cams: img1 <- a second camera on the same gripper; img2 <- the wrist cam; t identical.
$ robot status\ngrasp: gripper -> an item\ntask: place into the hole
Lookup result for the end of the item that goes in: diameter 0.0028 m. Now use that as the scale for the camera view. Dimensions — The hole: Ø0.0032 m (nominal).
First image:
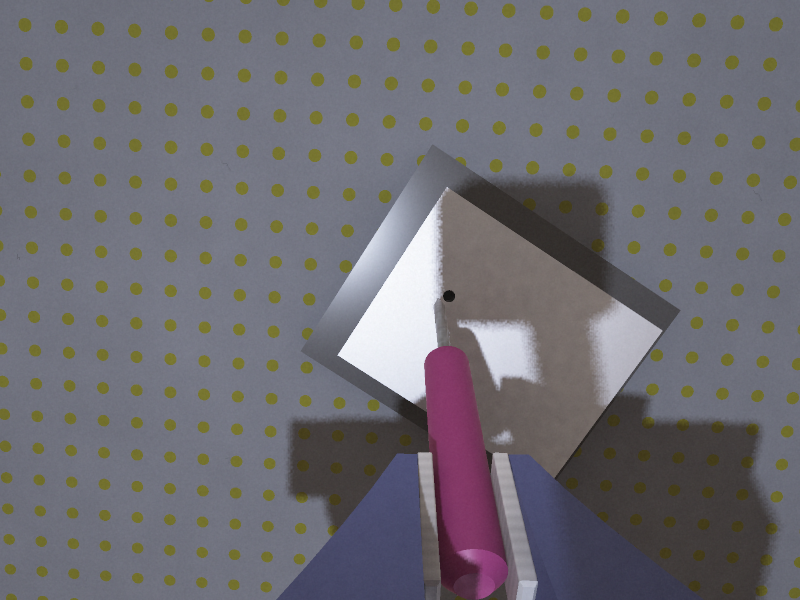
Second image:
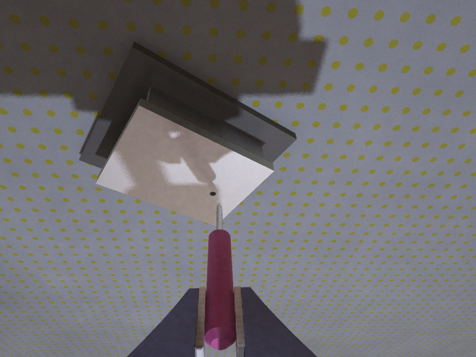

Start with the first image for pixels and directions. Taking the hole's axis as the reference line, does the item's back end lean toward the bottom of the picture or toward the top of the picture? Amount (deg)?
down, 21°

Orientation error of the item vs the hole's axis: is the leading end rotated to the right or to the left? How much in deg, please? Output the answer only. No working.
left, 1°
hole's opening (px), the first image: (449, 296)
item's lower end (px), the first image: (438, 298)
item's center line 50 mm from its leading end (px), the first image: (454, 427)
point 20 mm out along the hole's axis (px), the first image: (455, 305)
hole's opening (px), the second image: (212, 193)
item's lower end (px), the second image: (219, 202)
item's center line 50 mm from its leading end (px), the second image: (219, 270)
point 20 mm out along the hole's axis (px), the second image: (212, 225)
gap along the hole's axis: 6 mm
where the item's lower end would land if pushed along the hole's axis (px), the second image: (219, 193)
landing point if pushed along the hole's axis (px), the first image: (436, 296)
